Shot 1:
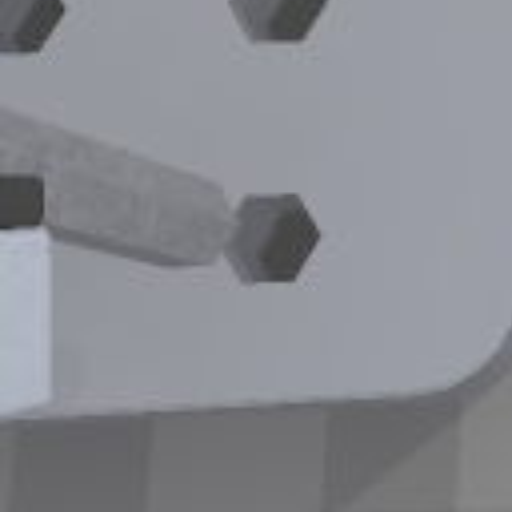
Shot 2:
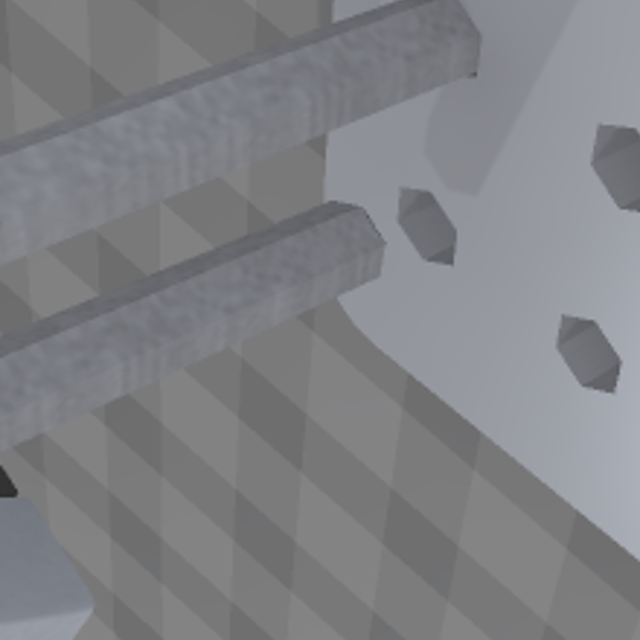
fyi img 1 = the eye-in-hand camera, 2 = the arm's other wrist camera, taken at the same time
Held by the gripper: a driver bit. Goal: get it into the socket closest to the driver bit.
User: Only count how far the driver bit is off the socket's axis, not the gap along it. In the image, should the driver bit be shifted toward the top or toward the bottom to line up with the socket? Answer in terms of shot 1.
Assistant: Toward the top
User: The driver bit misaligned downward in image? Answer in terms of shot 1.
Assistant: Yes
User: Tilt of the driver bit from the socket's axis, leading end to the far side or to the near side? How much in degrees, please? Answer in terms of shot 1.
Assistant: Near side, 2 degrees
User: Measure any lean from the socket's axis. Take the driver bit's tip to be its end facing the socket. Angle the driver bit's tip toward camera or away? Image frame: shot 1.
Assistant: away
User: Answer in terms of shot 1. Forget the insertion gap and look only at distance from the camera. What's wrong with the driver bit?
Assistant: Too far from the camera.
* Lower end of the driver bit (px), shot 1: [194, 226]
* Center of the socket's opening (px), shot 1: [269, 238]
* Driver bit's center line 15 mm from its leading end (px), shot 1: [79, 191]
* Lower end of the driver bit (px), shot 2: [360, 237]
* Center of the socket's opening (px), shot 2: [426, 226]
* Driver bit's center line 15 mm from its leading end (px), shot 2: [189, 311]
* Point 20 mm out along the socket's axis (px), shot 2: [212, 329]
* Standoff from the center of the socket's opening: 6.9 mm
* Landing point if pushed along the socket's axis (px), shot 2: [429, 204]
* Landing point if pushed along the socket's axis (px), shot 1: [235, 239]
